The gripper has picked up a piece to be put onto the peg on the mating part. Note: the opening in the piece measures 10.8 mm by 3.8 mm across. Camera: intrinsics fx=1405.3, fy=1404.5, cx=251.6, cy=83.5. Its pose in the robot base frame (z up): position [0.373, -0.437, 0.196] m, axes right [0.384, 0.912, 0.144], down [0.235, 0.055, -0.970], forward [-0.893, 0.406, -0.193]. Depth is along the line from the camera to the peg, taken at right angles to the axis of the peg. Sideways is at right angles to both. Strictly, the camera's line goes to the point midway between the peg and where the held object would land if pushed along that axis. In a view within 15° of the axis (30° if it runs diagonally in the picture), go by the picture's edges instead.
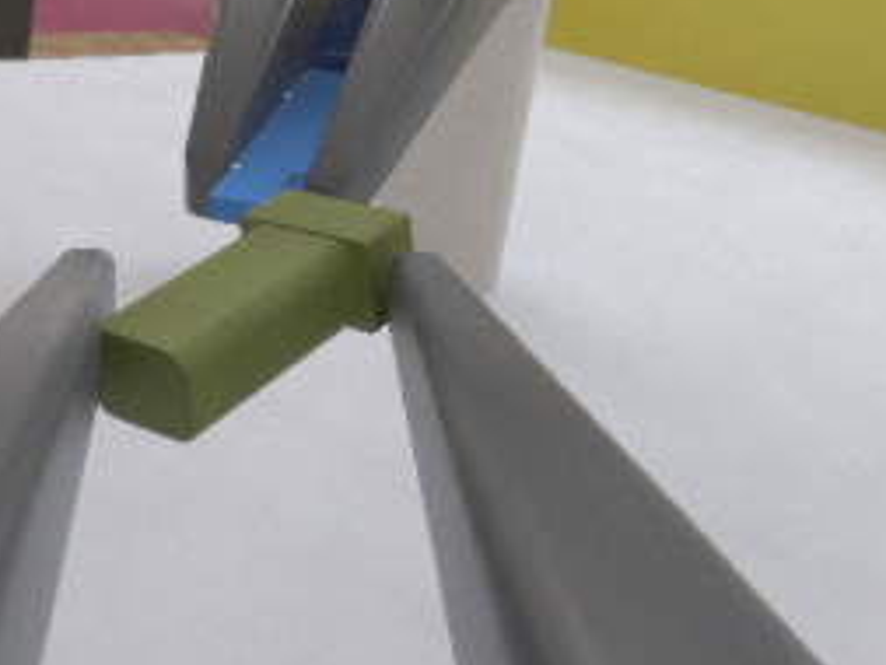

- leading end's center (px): [350, 243]
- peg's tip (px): [250, 214]
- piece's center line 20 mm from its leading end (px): [236, 319]
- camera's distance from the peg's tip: 16.7 cm
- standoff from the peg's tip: 4.3 mm
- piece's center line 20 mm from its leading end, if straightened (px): [315, 318]
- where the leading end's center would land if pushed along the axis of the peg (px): [357, 229]

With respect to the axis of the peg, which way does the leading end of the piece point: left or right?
right

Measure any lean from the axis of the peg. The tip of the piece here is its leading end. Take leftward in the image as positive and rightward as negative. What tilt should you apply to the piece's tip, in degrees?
20°

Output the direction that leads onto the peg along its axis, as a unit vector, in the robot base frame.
[-0.80, 0.59, 0.12]

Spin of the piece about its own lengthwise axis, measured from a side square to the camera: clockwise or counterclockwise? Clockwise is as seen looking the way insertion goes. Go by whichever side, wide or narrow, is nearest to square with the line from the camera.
clockwise

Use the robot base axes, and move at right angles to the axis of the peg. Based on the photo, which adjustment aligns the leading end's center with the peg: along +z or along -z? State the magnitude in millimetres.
1.0 mm -z

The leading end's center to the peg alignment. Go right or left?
left

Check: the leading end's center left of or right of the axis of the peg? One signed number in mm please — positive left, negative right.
-11.8

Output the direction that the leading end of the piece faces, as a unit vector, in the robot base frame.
[-0.45, 0.85, 0.27]

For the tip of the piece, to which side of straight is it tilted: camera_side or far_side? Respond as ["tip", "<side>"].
["tip", "camera_side"]

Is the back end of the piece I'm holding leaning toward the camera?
No.

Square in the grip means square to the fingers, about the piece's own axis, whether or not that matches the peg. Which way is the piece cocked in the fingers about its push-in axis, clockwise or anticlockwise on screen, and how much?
anticlockwise, 10°

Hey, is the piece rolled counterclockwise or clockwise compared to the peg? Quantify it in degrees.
10° counterclockwise

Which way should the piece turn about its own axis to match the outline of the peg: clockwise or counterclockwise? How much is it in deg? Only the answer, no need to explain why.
10° clockwise
